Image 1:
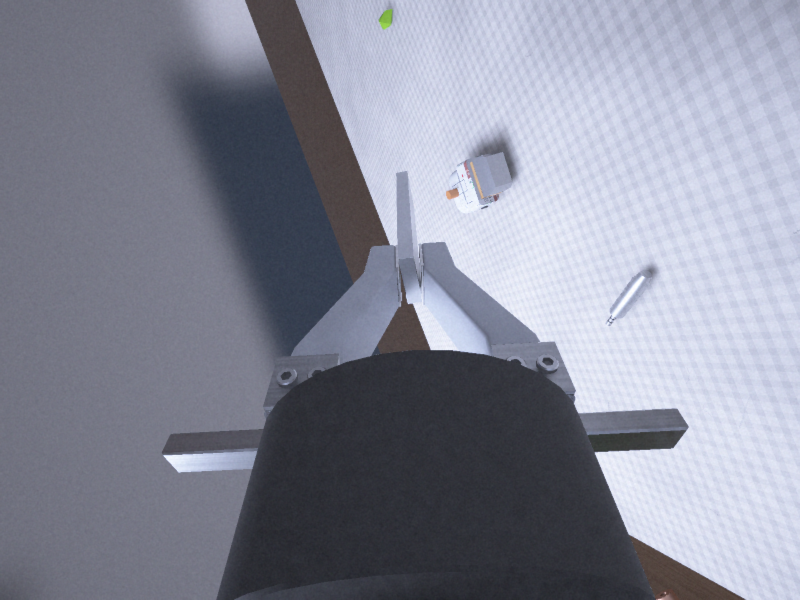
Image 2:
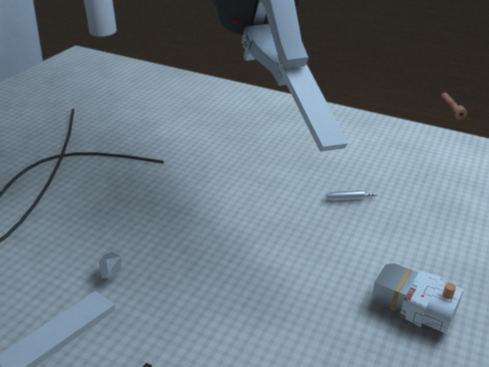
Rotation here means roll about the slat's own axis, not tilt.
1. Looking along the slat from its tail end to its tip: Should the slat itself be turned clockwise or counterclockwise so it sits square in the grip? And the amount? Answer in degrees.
7° clockwise
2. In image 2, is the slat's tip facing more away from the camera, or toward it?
toward
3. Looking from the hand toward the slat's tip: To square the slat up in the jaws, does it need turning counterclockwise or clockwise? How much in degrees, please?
7° clockwise
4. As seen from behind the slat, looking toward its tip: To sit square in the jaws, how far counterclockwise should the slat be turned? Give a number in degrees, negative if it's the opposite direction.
-7
